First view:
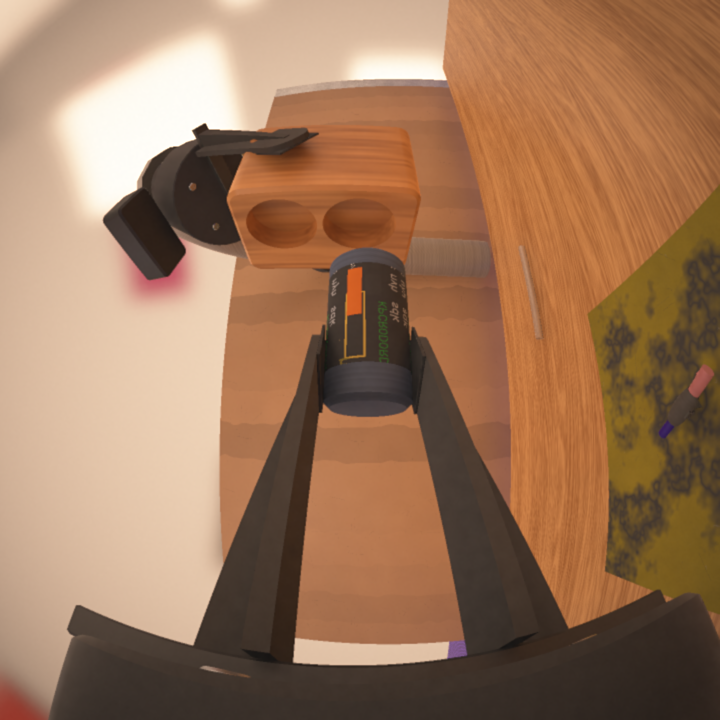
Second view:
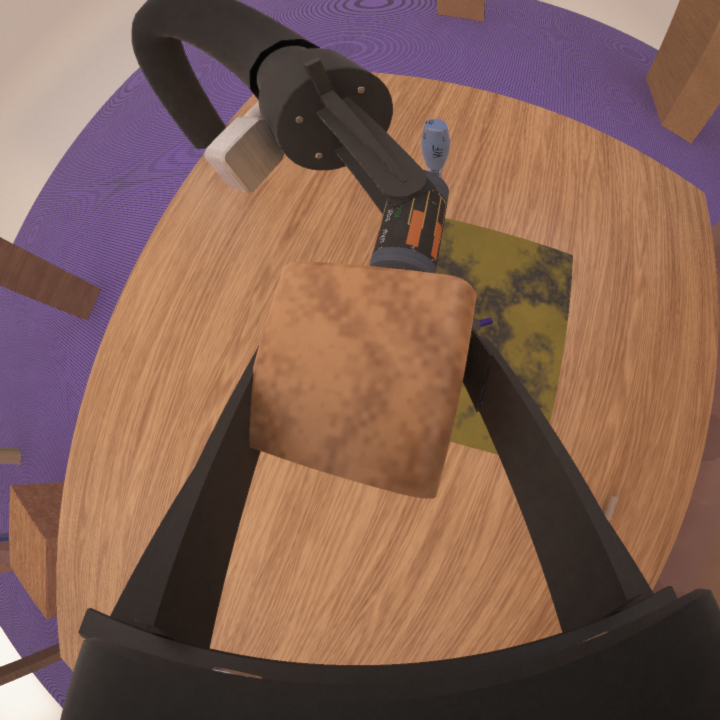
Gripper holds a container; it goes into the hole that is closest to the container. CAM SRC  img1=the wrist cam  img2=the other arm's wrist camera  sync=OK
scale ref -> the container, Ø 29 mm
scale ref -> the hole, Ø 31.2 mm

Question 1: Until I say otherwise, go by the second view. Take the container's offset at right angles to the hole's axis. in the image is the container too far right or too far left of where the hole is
too far right

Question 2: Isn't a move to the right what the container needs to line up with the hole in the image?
No

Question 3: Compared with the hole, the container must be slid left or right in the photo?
Left

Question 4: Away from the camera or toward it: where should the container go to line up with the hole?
Toward it
